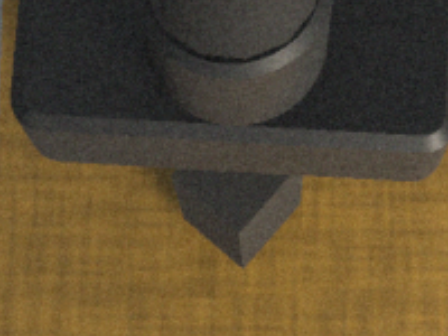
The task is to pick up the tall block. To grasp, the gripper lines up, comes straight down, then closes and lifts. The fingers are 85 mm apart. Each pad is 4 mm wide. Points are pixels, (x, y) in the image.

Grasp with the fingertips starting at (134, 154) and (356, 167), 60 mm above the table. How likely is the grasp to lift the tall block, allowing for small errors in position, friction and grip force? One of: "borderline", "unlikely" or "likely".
borderline
